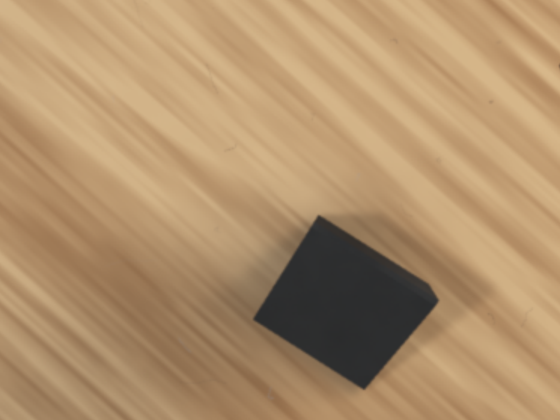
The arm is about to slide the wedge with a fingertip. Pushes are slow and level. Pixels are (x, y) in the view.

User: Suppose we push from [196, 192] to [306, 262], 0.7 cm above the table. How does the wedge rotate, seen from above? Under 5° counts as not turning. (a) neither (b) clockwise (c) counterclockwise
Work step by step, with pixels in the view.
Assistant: In the view, it goes mostly right.
The center of mass is at [350, 291].
The push's line passes through the center of mass.
Pushing right, through the center of mass, slides it with almost no turn.
Answer: a
